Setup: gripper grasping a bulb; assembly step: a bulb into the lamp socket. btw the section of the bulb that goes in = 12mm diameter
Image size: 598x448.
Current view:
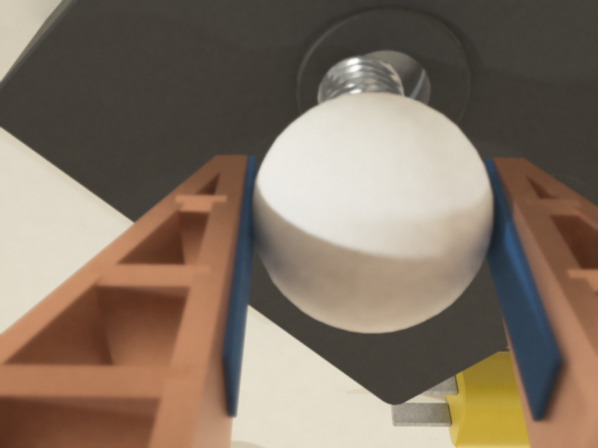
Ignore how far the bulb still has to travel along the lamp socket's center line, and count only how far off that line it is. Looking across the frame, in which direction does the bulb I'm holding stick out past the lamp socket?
To the left.

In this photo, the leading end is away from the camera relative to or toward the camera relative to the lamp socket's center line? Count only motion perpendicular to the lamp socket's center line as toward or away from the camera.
toward

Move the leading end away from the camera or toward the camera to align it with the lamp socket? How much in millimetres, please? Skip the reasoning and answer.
away, 2.5 mm

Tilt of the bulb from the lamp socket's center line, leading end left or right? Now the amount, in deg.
right, 1 deg
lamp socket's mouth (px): [383, 94]
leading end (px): [360, 93]
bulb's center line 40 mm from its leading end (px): [377, 295]
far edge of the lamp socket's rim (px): [387, 133]
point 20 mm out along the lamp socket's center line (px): [395, 172]
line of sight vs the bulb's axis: 28 deg
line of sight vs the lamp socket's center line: 29 deg
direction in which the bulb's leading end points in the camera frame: [0.03, -0.62, 0.78]
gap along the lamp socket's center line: 3.3 mm
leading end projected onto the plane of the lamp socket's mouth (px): [359, 82]
